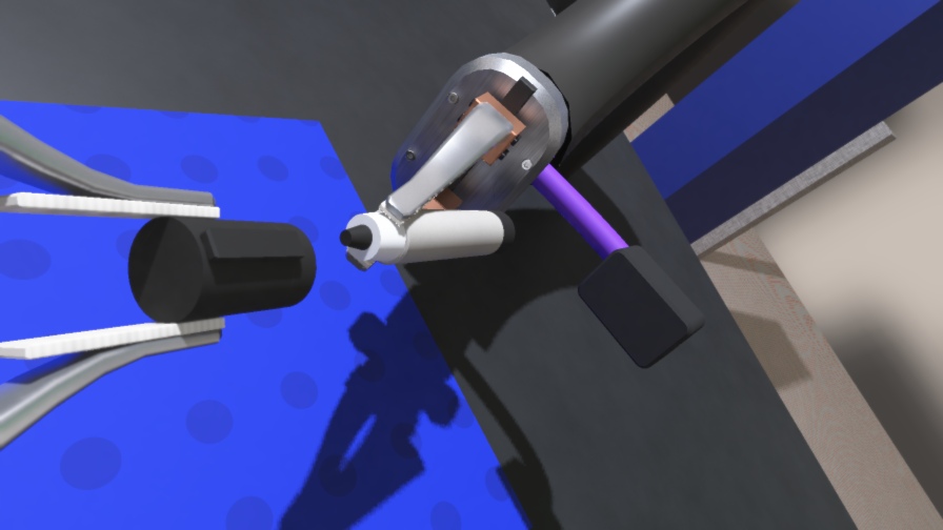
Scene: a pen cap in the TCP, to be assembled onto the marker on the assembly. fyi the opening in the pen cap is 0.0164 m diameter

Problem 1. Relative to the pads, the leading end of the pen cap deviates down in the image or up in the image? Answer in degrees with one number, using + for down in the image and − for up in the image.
0
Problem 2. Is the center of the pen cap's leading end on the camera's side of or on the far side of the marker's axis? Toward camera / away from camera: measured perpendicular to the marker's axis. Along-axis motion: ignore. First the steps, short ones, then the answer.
Leading end at [283, 265], marker at [345, 237]
Gap along the axis ≈ 29.2 mm
Pushed straight on, it lands at [365, 258]
Its miss has a component of 18.2 px towards the camera
Scale that way ≈ 2.68 px/mm
Offset = 18.2 / 2.68 = 6.8 mm
=> Camera's side
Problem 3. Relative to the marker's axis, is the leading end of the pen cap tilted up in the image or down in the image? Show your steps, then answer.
Leading end at [283, 265]
30 mm back along its center line: [171, 269]
If it were straight, that would be at [160, 275]
The difference has a component of 5.0 px up in the image
At about 5.24 px/mm, that's 5.0 / 5.24 = 1.0 mm
Its back end leans asin(1.0 / 30) = 2° that way, so its leading end points down in the image
=> Down
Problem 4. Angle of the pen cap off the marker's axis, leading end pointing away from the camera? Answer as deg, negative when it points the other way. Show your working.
If it were straight, the pen cap would be seen about 49° from end-on
It's seen about 42° from end-on
Its back end leans 49 - 42 = 7° towards the camera, so its leading end points away from the camera
=> 7
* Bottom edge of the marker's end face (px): [346, 246]
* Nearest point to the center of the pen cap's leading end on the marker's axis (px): [261, 241]
